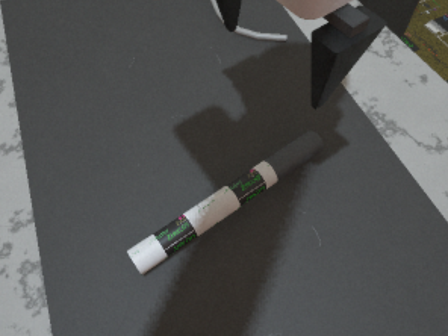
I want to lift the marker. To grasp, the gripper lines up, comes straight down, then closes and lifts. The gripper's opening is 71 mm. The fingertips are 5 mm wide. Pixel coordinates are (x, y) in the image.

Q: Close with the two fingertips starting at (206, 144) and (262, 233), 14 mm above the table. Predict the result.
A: It slips out of the fingers as they lift.
